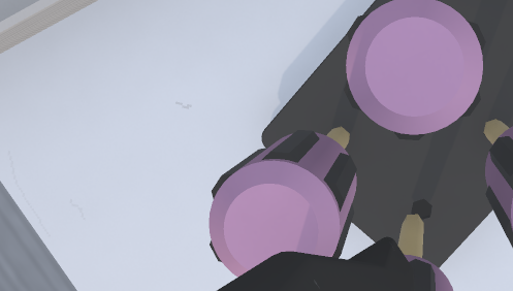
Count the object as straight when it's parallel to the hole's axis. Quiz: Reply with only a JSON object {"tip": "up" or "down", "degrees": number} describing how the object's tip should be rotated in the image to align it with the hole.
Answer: {"tip": "up", "degrees": 2}
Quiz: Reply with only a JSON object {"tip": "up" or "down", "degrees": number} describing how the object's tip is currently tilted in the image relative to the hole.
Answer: {"tip": "down", "degrees": 2}
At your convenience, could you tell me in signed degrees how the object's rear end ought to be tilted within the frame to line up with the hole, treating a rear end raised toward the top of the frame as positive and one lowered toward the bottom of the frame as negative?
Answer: -2°
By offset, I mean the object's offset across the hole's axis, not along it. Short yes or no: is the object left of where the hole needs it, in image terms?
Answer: Yes
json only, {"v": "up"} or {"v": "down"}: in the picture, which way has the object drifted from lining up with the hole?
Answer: {"v": "down"}
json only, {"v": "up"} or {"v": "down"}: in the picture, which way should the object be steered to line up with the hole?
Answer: {"v": "up"}
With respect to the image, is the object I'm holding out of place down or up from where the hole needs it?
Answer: down
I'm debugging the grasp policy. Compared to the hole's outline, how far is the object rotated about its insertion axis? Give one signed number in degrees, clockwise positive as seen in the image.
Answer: 16°
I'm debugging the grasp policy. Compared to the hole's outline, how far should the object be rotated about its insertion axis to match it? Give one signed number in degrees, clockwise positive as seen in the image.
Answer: -16°
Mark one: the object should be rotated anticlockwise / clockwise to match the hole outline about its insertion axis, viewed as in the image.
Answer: anticlockwise
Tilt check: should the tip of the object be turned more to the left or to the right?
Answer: left
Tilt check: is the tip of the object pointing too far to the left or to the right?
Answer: right
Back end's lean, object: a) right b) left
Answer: b
